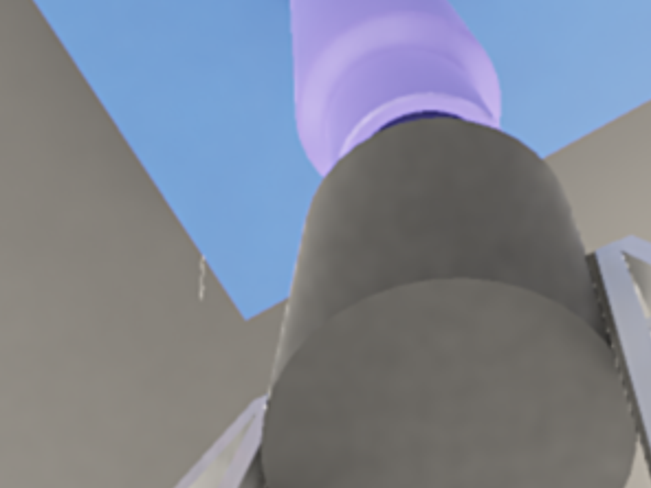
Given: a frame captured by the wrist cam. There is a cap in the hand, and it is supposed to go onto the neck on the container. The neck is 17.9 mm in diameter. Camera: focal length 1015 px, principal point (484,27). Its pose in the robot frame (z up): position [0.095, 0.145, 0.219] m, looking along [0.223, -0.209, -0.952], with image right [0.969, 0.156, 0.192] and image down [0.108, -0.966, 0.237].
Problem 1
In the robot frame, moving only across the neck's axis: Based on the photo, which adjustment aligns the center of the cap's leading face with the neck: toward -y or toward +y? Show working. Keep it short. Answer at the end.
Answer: Move to the right ≈ 0.7 mm, along [0.90, 0.44, 0.00]
Move further from the camera ≈ -0.4 mm, along [0.44, -0.90, 0.00]
y: 0.7 × 0.44 + -0.4 × -0.9 = 0.7 mm
Final answer: +y
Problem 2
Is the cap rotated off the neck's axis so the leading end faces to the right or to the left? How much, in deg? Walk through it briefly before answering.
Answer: Leading end at (439,242)
20 mm back along its center line: (448,387)
If it were straight, that would be at (484,373)
The difference has a component of 39.2 px to the left
At about 15.02 px/mm, that's 39.2 / 15.02 = 2.6 mm
Its back end leans asin(2.6 / 20) = 7° that way, so its leading end points to the right
Final answer: right, 7°
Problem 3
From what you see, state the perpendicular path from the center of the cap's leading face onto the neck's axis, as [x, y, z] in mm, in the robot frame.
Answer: [0.4, 0.6, 0.0]
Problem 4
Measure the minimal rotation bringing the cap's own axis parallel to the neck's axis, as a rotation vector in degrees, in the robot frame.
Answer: [-4, 7, 0]
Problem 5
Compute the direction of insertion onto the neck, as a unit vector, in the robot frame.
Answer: [0.00, 0.00, -1.00]
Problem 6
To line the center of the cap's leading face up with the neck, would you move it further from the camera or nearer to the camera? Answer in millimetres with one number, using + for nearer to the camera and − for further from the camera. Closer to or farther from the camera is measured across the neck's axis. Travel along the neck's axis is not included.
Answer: 0.4
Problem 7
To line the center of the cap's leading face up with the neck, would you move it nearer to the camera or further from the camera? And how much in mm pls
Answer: nearer, 0.4 mm
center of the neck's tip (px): (426,181)
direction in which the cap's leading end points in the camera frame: [-0.07, -0.28, 0.96]
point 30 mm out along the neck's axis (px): (485,346)
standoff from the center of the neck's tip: 12.4 mm
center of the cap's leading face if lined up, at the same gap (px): (446,236)
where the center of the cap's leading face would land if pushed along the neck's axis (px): (420,187)
